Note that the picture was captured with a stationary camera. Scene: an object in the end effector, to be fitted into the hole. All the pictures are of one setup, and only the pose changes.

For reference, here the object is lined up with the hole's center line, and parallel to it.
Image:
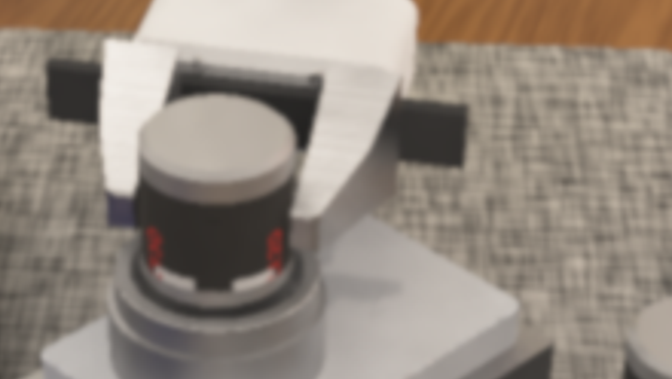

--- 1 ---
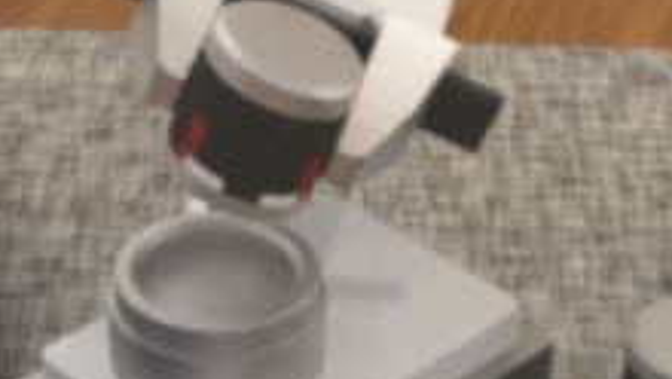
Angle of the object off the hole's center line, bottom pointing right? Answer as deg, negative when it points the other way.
-21
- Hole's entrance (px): (217, 267)
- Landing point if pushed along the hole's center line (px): (233, 267)
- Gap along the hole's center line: 29 mm

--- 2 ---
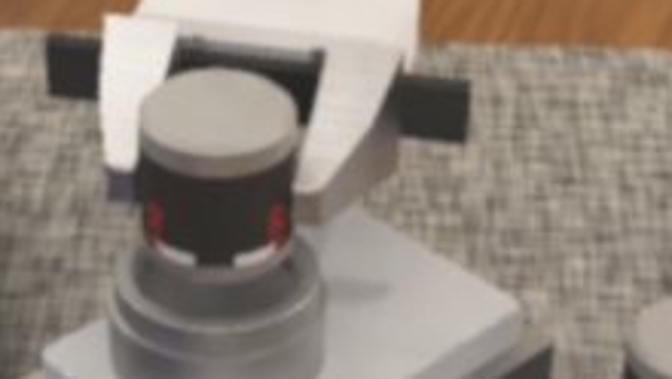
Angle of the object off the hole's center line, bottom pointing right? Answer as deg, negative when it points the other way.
0
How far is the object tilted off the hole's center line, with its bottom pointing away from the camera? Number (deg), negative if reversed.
0
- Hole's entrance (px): (217, 267)
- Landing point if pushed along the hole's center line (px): (218, 267)
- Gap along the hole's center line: 8 mm

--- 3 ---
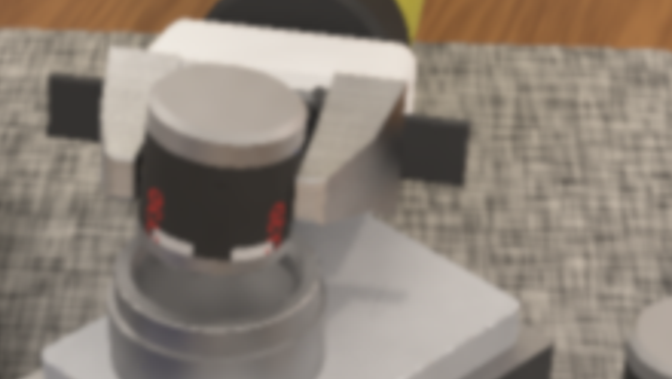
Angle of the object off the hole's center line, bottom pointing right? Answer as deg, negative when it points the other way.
-6
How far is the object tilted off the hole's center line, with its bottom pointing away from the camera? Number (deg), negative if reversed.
-3
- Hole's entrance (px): (217, 267)
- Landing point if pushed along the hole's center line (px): (212, 272)
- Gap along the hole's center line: 11 mm

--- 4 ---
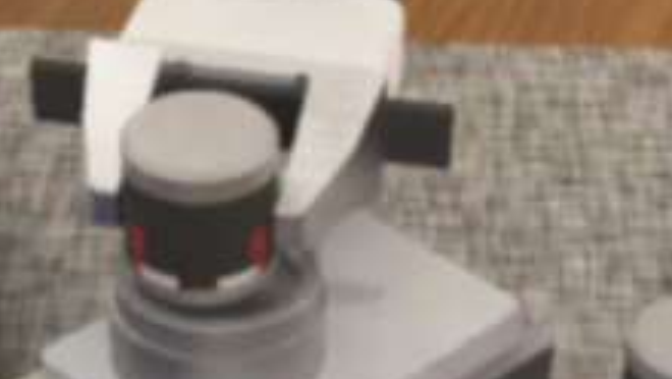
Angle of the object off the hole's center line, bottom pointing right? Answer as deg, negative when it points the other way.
0
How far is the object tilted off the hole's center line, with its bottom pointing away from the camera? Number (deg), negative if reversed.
+2
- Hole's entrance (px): (217, 267)
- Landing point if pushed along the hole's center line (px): (202, 270)
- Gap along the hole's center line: 2 mm

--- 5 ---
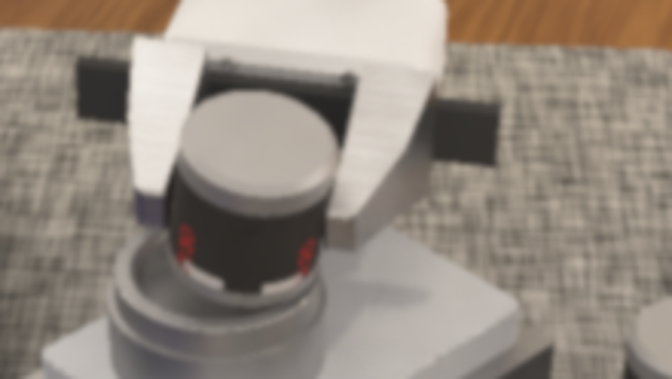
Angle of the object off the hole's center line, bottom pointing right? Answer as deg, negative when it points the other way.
-6
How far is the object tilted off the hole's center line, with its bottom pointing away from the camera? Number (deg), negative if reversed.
+8
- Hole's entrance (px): (217, 267)
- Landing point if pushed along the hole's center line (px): (242, 268)
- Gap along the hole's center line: 3 mm

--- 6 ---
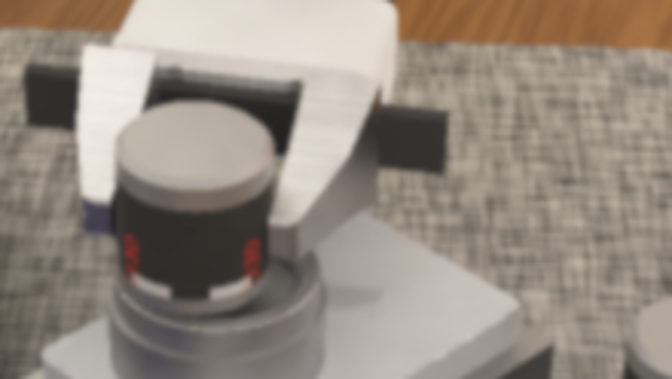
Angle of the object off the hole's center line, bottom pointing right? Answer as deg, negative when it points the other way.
-1
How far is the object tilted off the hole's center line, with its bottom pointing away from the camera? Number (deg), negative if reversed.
0
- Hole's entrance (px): (217, 267)
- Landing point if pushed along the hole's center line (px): (194, 275)
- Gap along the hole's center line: 0 mm

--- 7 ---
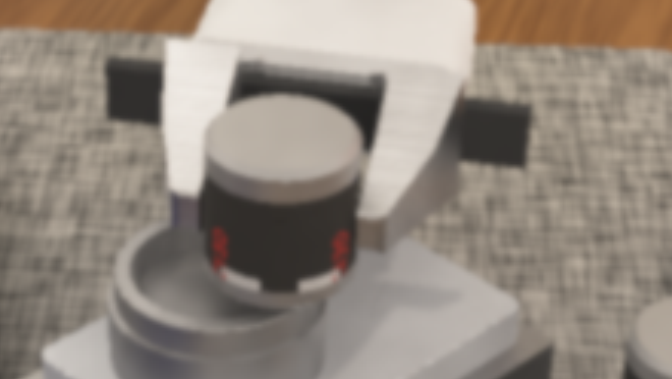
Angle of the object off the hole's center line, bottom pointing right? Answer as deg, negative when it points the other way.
0
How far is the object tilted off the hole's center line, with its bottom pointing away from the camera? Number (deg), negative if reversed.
-1
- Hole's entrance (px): (217, 267)
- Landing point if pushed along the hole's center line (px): (280, 275)
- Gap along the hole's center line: 2 mm
